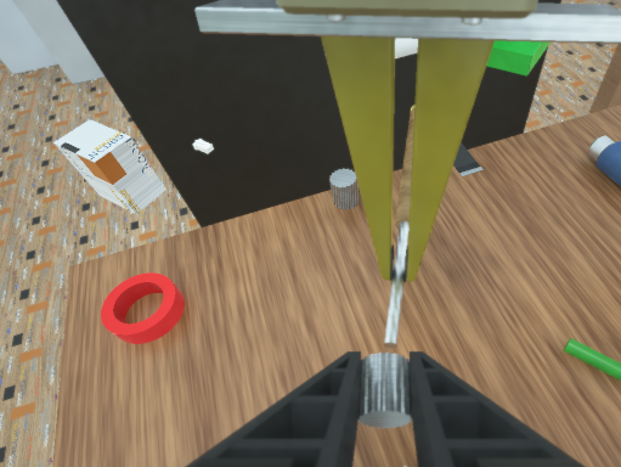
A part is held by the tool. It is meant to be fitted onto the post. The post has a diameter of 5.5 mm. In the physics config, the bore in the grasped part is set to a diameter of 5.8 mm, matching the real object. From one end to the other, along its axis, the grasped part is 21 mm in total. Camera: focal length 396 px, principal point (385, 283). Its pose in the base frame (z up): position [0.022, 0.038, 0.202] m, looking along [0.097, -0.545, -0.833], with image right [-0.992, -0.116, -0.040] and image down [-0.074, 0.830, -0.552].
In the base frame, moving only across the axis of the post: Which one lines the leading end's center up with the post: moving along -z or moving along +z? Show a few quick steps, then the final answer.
Move right ≈ 1.1 mm, along [-1.00, 0.00, -0.08]
Move farther from the camera ≈ 2.8 mm, along [0.08, 0.03, -1.00]
z: 1.1 × -0.08 + 2.8 × -1.0 = -2.9 mm
Answer: -z
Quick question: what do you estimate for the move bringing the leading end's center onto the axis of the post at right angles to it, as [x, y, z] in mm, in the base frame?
[-0.9, 0.1, -2.9]
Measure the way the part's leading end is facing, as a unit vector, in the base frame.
[0.12, -0.99, -0.06]
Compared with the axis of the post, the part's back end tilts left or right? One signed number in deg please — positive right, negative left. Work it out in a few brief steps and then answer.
Leading end at (385, 363)
20 mm back along its center line: (385, 417)
If it were straight, that would be at (378, 417)
The difference has a component of 6.6 px right
At about 2.89 px/mm, that's 6.6 / 2.89 = 2.3 mm
Its back end leans asin(2.3 / 20) = 7° that way, so its leading end points left
Answer: 7
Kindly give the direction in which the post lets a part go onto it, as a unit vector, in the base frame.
[0.00, -1.00, -0.03]
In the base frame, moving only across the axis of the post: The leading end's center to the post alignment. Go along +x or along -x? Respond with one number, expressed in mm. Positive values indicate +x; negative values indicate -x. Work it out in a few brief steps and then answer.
Move right ≈ 1.1 mm, along [-1.00, 0.00, -0.08]
Move farther from the camera ≈ 2.8 mm, along [0.08, 0.03, -1.00]
x: 1.1 × -1.0 + 2.8 × 0.08 = -0.9 mm
Answer: -0.9
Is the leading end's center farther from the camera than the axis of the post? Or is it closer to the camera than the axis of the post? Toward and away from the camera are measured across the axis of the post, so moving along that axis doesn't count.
Closer
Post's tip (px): (390, 345)
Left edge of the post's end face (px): (383, 344)
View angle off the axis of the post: 64°
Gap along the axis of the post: 9.2 mm
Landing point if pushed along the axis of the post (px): (387, 341)
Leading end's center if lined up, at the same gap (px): (387, 367)
